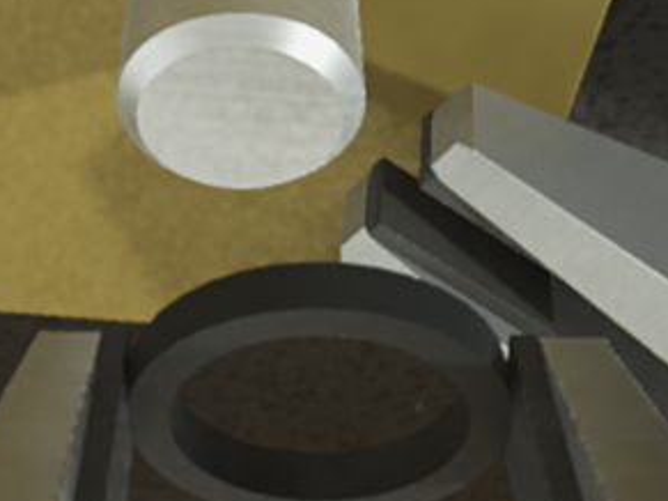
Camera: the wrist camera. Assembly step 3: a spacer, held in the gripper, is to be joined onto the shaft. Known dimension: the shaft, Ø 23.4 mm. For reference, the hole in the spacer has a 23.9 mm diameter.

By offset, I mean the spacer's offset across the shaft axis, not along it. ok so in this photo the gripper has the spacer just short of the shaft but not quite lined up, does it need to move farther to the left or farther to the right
farther to the left
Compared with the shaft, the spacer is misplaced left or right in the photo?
Right
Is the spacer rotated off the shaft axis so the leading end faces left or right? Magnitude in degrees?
0°
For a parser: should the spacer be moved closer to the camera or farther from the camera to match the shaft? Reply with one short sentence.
It should be moved closer to the camera.
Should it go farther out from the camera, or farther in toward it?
Farther in toward the camera, 3.5 mm.
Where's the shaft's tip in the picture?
(240, 120)
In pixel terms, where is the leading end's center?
(316, 374)
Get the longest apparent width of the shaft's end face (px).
207 px
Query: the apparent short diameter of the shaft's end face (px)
142 px
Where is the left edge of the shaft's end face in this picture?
(137, 120)
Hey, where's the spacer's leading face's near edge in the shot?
(318, 258)
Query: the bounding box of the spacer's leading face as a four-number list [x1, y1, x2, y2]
[131, 258, 505, 472]
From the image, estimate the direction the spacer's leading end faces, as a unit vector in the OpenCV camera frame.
[0.05, -0.68, 0.74]
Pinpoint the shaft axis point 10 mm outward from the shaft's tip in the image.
(239, 202)
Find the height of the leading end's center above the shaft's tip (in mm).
25.3 mm
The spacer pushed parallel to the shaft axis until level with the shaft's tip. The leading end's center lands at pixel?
(308, 145)
